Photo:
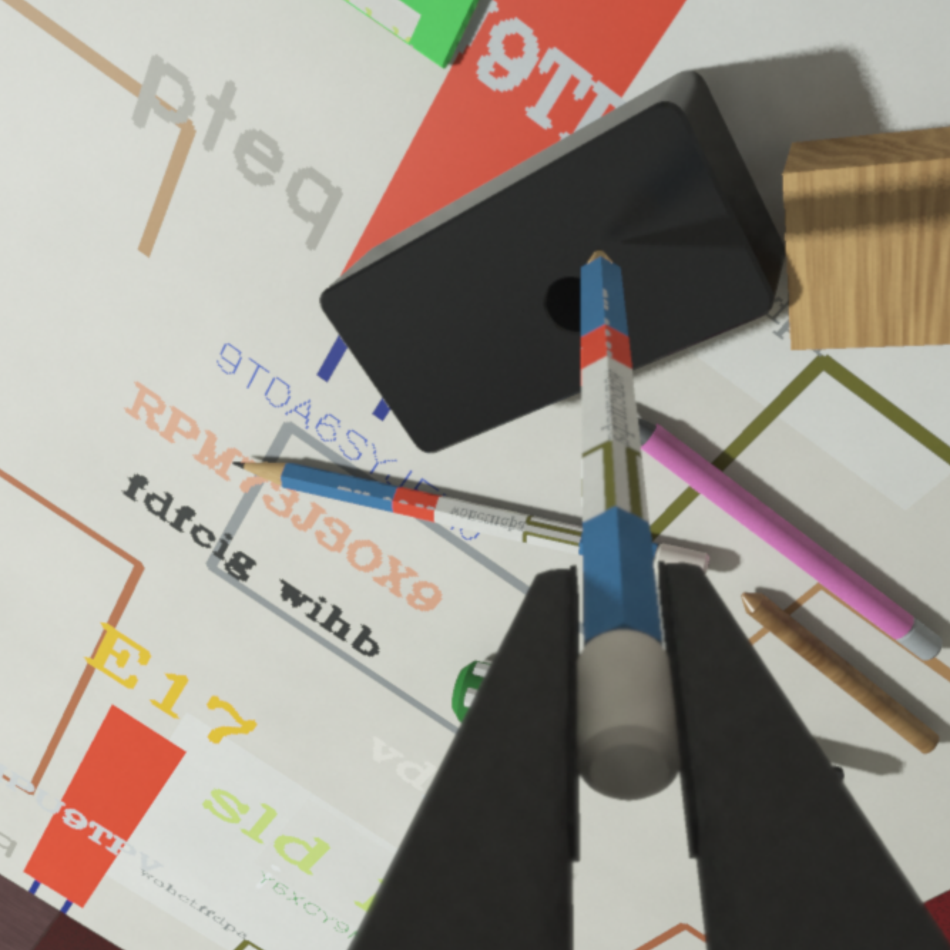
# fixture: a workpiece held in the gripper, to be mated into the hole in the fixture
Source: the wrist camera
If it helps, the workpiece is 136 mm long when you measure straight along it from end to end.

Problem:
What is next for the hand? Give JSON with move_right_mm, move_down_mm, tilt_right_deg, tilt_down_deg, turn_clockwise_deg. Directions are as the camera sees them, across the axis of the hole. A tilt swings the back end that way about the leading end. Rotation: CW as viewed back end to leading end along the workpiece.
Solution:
{"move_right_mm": -5.6, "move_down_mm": 13.8, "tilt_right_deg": -14, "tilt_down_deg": 5, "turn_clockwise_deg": 0}
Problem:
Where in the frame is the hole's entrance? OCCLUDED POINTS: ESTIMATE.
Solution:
(573, 305)
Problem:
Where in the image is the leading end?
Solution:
(598, 250)
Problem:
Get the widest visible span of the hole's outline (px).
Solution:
58 px
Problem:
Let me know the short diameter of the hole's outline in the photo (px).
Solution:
52 px
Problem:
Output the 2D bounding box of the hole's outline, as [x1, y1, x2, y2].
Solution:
[545, 278, 601, 332]
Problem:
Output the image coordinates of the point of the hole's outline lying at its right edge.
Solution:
(601, 309)
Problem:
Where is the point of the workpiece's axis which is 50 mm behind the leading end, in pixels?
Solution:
(604, 348)
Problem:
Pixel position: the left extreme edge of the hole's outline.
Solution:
(545, 302)
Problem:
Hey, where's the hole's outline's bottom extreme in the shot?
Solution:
(572, 332)
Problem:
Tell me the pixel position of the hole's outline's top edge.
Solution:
(574, 278)
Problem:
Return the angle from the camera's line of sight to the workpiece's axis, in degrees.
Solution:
17 degrees
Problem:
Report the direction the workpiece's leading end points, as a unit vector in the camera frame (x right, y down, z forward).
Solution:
[0.04, -0.51, 0.86]
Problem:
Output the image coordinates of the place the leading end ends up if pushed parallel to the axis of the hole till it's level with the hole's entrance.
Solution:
(603, 243)
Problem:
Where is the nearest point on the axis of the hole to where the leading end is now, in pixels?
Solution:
(569, 312)
